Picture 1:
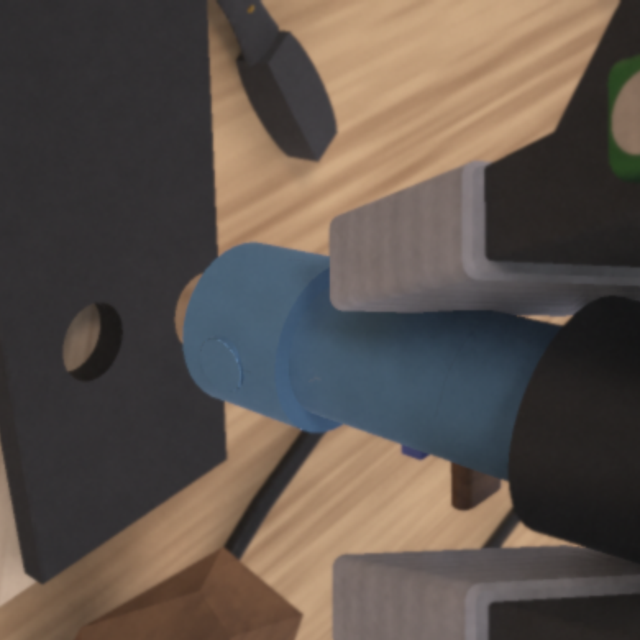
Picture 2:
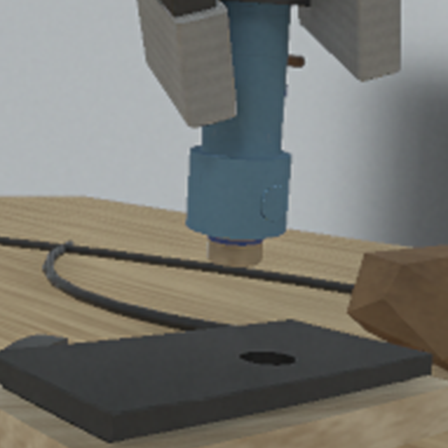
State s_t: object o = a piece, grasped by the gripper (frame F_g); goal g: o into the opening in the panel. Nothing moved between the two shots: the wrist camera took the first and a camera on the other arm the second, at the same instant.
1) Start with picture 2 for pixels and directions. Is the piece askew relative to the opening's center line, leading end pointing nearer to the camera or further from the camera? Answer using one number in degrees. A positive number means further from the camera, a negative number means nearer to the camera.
8
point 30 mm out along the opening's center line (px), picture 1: [272, 412]
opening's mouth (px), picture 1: [93, 342]
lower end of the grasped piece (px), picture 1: [205, 312]
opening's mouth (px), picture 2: [268, 358]
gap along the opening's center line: 18.9 mm
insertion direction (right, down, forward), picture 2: [-0.07, 1.00, 0.05]

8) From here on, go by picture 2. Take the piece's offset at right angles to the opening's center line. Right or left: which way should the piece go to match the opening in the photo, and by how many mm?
Right, 7.6 mm
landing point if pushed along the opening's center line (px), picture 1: [95, 276]
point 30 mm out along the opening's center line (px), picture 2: [280, 200]
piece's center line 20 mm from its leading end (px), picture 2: [241, 150]

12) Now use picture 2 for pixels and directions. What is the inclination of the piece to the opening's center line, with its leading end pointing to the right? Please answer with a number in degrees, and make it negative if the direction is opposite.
0

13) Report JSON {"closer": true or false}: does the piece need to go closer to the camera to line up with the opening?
{"closer": false}

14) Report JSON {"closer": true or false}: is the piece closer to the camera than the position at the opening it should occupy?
{"closer": true}
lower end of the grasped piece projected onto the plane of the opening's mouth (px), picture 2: [227, 361]
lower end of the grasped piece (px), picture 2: [234, 259]
